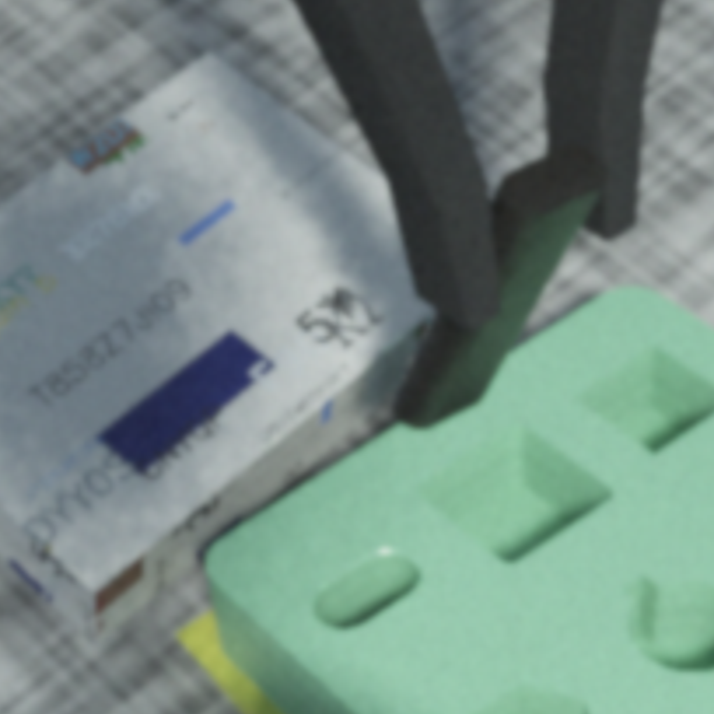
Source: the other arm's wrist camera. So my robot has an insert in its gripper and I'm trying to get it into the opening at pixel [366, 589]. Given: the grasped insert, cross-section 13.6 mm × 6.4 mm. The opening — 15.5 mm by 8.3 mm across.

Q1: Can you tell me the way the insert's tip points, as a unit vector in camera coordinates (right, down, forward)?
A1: [-0.12, 0.51, 0.85]

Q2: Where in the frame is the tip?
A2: [438, 397]

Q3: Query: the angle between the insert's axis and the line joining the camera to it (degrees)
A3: 40 degrees

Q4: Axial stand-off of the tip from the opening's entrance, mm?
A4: 28 mm

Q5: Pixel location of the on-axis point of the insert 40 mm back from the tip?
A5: [554, 180]

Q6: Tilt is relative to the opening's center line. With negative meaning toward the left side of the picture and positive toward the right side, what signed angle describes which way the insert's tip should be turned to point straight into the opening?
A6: +18°

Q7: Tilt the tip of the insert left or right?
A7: Right

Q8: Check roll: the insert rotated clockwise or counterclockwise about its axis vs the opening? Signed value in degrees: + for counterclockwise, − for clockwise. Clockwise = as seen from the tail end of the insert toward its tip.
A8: -1

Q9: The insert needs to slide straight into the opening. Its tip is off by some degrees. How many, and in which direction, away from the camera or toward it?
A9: 10 degrees, away from the camera.

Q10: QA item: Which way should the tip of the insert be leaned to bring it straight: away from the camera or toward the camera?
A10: The tip should be leaned 10° toward the camera.

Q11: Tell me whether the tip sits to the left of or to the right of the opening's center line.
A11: right

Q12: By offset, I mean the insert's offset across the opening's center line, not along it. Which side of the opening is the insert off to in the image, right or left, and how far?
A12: Right, 10 mm

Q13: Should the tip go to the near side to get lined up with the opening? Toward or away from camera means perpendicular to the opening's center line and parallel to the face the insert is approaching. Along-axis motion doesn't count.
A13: yes

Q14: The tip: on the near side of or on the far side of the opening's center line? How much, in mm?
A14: far side, 7 mm

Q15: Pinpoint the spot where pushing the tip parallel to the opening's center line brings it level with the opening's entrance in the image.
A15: [443, 545]

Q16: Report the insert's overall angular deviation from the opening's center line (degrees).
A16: 21 degrees
